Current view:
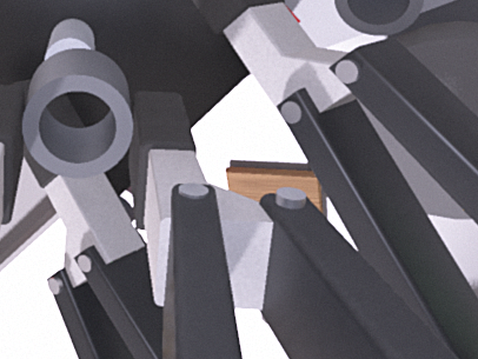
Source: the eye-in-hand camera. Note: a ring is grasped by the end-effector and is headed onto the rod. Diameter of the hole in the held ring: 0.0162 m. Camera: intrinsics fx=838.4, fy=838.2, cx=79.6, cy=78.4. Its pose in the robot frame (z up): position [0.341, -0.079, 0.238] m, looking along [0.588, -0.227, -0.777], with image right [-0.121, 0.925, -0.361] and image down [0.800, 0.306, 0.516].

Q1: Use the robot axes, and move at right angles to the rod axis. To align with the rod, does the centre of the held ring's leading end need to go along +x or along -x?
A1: -x

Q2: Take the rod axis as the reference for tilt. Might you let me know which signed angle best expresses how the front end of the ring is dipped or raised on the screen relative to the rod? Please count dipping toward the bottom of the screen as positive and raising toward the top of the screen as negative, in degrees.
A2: -7°

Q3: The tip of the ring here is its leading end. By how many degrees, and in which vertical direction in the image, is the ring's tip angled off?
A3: 7° up

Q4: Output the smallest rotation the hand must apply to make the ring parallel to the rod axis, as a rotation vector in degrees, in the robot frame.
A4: [1, -6, 2]

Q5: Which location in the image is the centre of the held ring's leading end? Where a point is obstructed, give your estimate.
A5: (78, 95)

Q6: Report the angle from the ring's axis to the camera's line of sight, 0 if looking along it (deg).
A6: 19°

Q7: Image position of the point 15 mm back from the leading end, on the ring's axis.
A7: (77, 118)

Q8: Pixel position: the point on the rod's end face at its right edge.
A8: (95, 63)

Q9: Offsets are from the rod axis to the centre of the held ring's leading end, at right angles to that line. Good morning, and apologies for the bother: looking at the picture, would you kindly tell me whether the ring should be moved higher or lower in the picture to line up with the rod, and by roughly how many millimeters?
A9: Higher, by 3.1 mm

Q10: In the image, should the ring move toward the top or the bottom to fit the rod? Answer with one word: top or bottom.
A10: top

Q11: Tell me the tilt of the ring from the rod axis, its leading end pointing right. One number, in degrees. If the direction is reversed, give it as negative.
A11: 0

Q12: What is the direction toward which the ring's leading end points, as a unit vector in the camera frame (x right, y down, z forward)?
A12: [0.01, -0.31, 0.95]

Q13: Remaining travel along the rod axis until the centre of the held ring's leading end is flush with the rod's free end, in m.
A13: Unclear from nearly end-on: probably 0.0120 to 0.0350 m. A look from the side would settle it.

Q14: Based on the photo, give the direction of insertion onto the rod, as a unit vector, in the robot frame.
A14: [0.42, -0.28, -0.87]

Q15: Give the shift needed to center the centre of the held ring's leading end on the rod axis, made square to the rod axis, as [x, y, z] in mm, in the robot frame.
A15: [-2.5, -3.2, -0.2]

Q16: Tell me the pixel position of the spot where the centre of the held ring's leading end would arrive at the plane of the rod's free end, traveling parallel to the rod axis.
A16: (79, 75)

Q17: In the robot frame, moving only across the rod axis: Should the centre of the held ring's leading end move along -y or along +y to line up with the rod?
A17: -y

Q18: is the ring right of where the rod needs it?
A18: yes

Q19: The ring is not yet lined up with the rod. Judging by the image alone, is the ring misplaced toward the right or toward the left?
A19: Toward the right
